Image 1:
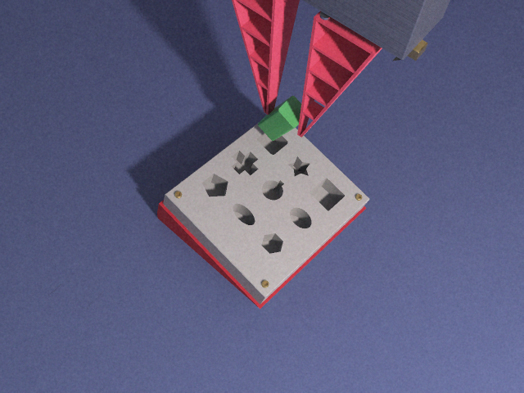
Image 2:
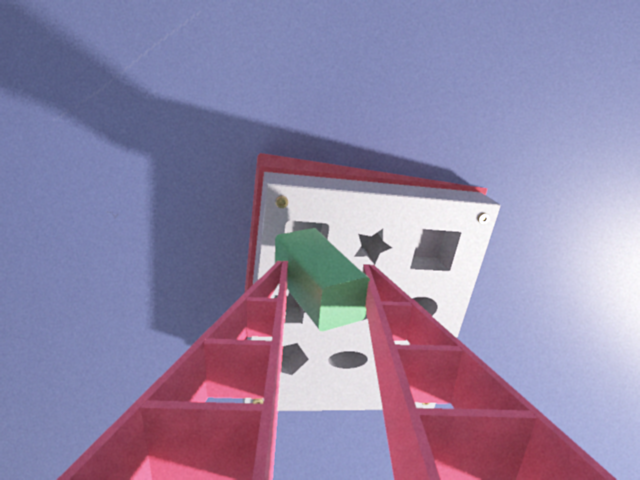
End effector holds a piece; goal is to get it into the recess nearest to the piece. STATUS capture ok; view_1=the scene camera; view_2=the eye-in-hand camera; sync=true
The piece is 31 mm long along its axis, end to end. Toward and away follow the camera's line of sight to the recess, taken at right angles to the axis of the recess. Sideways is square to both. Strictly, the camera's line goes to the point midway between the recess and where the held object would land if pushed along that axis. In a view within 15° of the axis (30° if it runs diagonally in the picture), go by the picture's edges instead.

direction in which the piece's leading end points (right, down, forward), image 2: [-0.45, -0.45, 0.77]
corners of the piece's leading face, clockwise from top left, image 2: (275, 234), (317, 227), (314, 266), (274, 275)
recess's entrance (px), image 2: (305, 242)
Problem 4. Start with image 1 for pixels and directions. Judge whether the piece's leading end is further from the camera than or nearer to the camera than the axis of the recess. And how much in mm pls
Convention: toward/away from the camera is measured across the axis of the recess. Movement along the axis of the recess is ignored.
further, 3 mm
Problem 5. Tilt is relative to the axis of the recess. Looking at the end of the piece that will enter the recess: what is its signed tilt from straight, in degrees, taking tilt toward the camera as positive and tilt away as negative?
-10°
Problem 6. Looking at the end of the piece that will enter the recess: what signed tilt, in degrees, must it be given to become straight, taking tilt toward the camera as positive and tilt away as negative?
10°
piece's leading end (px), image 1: (272, 125)
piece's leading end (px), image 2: (295, 251)
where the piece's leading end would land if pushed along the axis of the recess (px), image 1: (268, 134)
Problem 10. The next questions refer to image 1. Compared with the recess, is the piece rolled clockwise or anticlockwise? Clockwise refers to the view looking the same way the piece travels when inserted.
anticlockwise
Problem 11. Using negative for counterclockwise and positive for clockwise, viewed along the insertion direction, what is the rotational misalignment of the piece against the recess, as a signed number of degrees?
-6°
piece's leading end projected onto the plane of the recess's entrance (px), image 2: (291, 237)
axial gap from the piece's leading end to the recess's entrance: 11 mm
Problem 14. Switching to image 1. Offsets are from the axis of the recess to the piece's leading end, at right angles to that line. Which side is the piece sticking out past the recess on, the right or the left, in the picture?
left
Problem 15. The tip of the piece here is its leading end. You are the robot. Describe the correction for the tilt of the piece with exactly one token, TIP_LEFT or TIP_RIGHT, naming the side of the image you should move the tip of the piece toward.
TIP_RIGHT
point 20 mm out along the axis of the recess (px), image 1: (279, 124)
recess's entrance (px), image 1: (272, 140)
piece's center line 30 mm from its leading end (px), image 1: (293, 112)
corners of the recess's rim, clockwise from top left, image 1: (255, 139), (272, 126), (289, 142), (272, 155)
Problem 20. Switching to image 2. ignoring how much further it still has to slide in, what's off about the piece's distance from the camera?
it's too close
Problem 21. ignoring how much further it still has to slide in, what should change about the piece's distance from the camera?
make it farther
